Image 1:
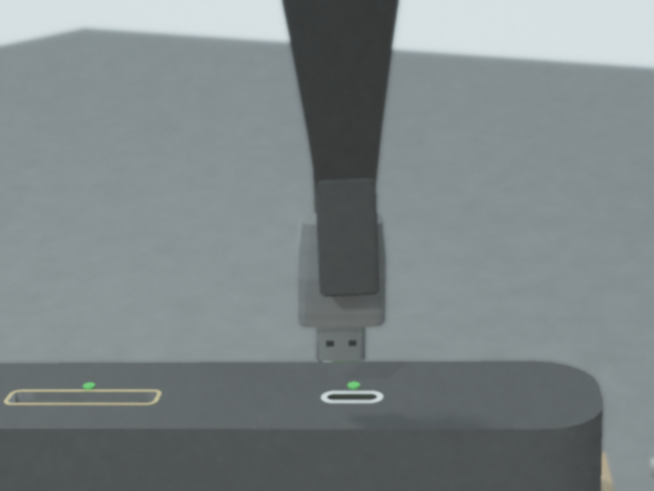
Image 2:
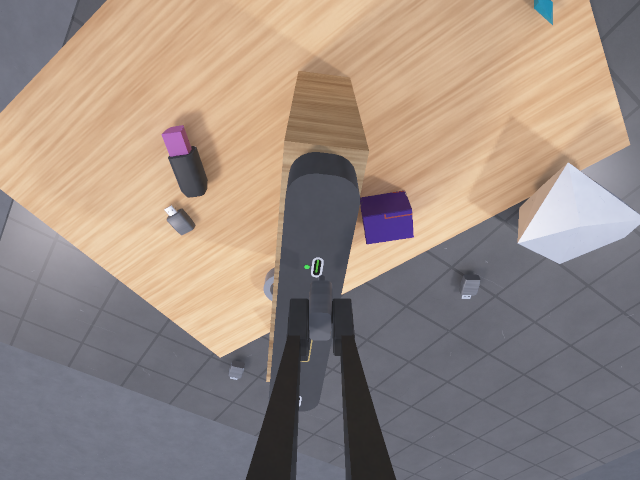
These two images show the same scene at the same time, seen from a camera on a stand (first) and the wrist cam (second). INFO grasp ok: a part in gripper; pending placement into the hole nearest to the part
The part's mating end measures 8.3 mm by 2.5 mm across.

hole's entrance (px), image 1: [352, 397]
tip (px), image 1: [340, 359]
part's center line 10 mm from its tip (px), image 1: [341, 302]
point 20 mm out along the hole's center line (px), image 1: [347, 285]
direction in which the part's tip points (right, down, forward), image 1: [0.00, 0.96, 0.28]
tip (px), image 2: [321, 283]
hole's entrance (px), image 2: [317, 267]
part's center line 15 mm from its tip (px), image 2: [320, 308]
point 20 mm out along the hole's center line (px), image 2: [316, 301]
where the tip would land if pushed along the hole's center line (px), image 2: [321, 270]
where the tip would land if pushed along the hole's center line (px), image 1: [342, 402]

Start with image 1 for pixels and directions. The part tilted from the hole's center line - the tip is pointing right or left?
left

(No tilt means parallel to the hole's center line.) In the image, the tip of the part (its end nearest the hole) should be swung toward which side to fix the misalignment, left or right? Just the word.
right

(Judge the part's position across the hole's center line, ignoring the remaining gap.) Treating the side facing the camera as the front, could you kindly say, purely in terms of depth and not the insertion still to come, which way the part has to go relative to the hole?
Toward the back

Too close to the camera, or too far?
Too close.

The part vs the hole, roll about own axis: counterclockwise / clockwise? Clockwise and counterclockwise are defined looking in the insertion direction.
counterclockwise

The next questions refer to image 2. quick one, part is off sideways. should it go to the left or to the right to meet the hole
to the left

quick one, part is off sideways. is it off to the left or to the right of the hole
to the right
